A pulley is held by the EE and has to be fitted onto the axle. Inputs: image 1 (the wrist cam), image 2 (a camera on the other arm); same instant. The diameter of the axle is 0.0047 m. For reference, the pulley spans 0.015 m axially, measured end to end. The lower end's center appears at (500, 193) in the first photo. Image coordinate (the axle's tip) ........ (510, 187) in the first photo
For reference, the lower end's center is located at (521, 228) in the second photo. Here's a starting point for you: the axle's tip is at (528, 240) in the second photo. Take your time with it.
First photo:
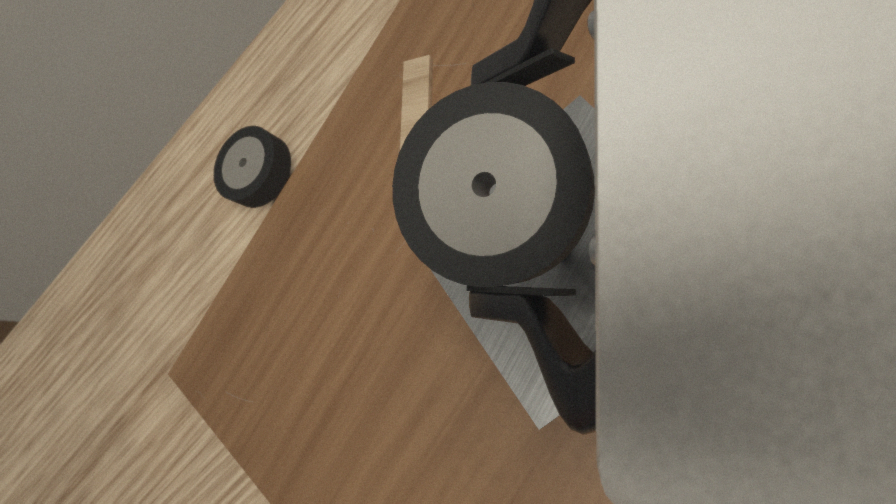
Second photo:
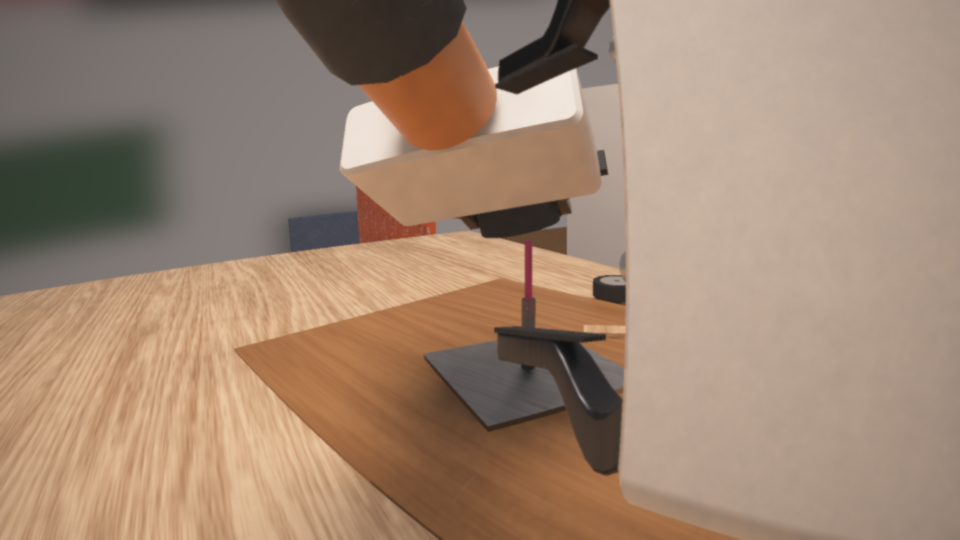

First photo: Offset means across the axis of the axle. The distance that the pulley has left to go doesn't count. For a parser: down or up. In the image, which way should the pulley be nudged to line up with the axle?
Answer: up

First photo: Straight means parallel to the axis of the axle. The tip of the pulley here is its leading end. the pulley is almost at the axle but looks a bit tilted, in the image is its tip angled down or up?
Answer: its tip is angled up.

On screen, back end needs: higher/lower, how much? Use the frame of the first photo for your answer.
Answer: Higher, 12°
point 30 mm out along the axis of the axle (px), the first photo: (472, 139)
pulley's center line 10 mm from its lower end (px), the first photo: (489, 187)
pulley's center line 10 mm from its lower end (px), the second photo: (517, 211)
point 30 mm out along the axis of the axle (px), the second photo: (528, 189)
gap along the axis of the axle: 7.3 mm
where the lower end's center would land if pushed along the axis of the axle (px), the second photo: (521, 240)
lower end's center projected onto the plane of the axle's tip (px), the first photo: (507, 202)
